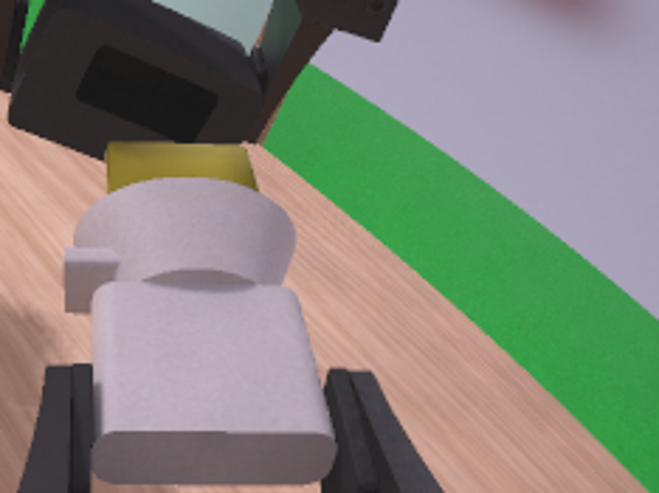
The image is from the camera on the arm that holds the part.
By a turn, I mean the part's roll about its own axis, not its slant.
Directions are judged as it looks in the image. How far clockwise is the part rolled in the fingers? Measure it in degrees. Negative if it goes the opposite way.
0
